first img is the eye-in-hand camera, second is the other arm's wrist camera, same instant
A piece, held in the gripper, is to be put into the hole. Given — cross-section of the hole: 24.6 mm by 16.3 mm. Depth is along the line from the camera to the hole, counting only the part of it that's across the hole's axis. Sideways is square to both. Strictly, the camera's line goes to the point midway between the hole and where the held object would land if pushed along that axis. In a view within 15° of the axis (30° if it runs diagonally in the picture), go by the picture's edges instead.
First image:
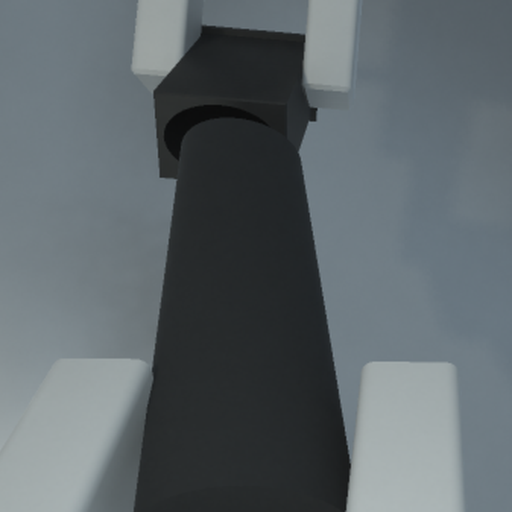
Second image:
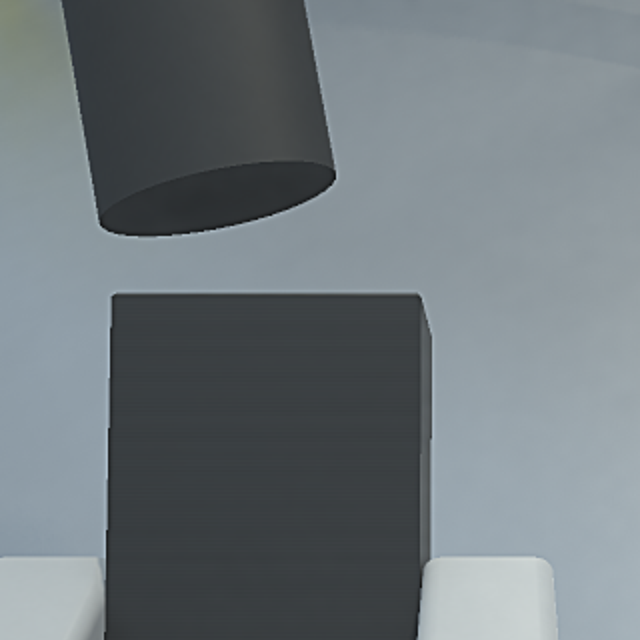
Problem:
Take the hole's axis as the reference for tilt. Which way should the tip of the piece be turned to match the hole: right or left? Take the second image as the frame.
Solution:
Left
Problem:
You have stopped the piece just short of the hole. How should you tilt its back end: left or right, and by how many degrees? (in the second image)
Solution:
Right, 10.4°
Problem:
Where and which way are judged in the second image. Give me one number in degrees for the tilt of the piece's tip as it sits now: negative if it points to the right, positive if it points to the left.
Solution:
-10.4°
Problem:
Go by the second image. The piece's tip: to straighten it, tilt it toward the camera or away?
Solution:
Away, by 2.6°.
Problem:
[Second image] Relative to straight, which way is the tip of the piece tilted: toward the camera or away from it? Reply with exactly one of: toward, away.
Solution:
toward
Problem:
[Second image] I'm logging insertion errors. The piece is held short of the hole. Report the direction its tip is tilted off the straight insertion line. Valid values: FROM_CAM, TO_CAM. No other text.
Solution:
TO_CAM
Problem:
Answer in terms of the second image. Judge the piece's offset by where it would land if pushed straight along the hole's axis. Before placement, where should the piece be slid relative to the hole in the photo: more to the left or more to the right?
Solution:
It should be slid more to the right.
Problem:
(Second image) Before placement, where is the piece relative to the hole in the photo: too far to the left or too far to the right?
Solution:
It's too far to the left.
